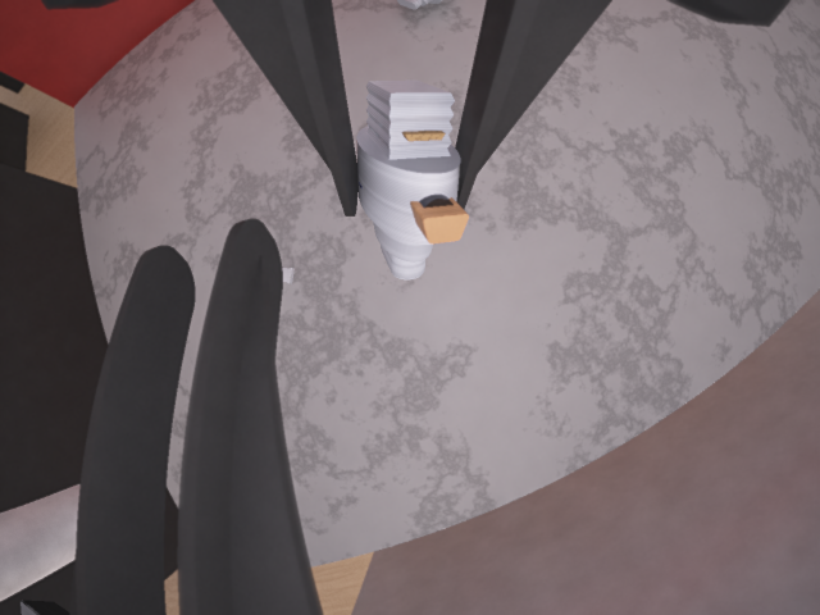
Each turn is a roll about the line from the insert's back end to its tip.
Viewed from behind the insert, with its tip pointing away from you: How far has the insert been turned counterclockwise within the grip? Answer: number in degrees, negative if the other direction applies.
17
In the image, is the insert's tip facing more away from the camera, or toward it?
away
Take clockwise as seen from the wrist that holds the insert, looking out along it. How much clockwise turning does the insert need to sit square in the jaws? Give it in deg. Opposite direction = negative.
17
